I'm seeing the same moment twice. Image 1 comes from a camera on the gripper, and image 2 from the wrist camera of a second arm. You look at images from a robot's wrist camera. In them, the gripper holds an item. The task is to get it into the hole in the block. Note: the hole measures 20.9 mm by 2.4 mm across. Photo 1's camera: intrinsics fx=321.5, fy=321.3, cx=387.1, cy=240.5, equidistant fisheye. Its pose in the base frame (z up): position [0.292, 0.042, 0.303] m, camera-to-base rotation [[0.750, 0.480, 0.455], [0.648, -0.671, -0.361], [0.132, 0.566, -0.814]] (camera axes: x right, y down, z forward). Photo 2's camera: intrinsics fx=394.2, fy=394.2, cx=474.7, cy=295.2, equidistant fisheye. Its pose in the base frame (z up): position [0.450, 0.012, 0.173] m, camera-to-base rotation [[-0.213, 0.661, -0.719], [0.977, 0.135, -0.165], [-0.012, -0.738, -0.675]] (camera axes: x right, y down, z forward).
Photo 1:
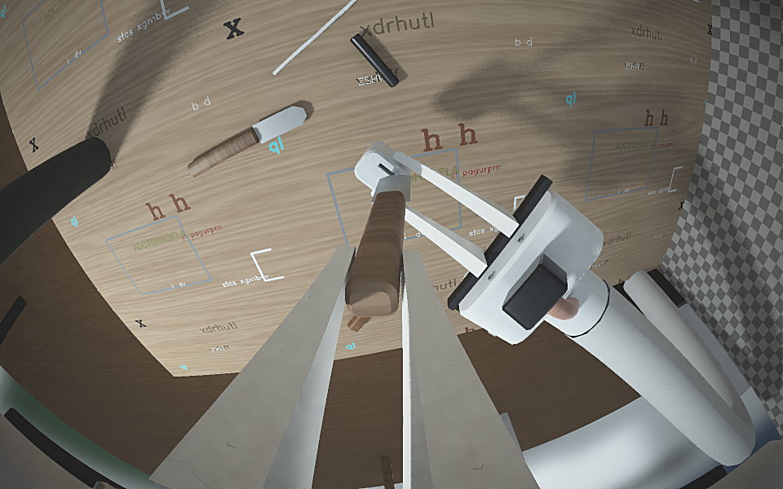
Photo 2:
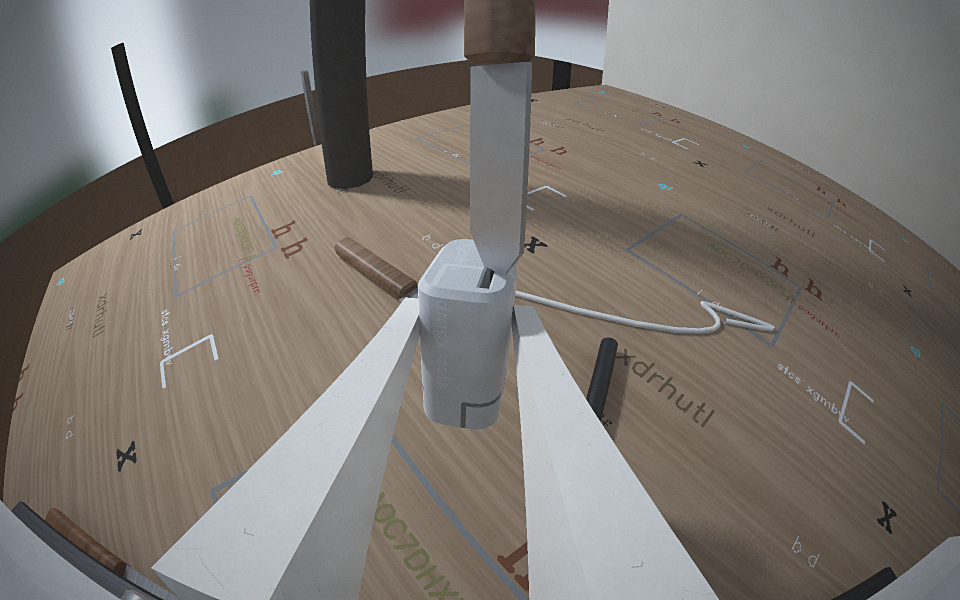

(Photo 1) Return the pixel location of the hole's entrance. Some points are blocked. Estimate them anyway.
[391, 174]
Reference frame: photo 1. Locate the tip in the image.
[395, 175]
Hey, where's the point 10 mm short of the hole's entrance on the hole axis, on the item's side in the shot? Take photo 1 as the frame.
[391, 177]
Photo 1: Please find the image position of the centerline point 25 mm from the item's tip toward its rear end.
[393, 186]
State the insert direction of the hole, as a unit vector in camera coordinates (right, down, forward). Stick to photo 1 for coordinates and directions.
[0.05, -0.43, 0.90]
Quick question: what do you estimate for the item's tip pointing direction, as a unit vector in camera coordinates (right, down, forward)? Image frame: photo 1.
[0.08, -0.45, 0.89]
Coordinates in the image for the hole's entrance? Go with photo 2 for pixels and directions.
[490, 269]
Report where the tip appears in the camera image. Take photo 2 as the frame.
[494, 270]
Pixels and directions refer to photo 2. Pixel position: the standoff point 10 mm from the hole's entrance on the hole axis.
[492, 234]
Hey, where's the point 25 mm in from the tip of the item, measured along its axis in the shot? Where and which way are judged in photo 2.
[496, 174]
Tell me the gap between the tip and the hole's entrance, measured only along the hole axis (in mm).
1.0
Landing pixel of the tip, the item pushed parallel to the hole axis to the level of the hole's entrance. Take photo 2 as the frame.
[493, 273]
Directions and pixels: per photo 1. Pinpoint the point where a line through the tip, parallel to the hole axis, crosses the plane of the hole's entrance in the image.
[395, 174]
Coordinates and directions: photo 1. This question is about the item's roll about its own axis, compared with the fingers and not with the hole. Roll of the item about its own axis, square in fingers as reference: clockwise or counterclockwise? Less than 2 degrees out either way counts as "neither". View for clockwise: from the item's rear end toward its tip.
Counterclockwise
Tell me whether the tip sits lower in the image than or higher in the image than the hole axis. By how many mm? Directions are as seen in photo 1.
0.4 mm lower
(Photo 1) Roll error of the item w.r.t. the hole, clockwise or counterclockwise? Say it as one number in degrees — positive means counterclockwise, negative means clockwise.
46
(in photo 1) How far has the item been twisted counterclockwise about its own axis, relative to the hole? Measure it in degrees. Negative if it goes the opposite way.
46
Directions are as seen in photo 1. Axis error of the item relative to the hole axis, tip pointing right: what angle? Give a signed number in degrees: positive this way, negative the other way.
1
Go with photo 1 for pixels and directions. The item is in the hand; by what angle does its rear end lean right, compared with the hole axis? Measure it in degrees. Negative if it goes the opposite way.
-1
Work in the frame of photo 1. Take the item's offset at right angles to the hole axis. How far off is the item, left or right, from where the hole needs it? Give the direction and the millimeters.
2.7 mm right
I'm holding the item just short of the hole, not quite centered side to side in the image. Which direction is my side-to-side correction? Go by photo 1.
Leftward.
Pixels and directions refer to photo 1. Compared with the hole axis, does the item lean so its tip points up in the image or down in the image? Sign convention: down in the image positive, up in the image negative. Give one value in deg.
-1
